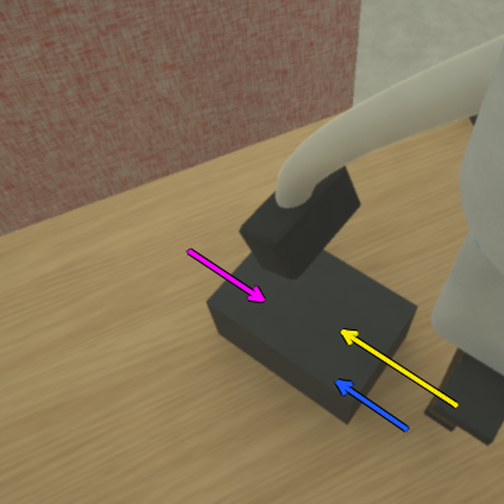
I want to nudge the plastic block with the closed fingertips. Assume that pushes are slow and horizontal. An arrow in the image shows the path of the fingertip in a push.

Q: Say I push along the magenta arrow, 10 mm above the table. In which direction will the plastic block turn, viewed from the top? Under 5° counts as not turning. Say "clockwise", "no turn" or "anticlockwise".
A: no turn
